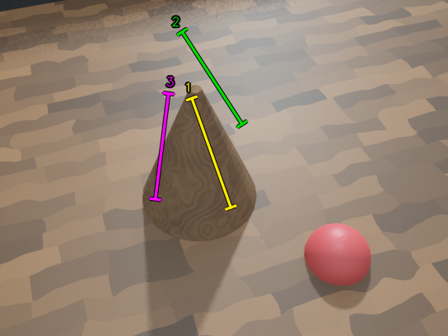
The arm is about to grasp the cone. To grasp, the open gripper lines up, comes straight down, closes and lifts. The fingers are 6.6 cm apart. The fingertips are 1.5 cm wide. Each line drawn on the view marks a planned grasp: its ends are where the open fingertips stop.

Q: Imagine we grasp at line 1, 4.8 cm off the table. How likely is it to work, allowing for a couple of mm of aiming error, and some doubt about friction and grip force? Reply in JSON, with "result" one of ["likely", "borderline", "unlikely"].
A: {"result": "likely"}
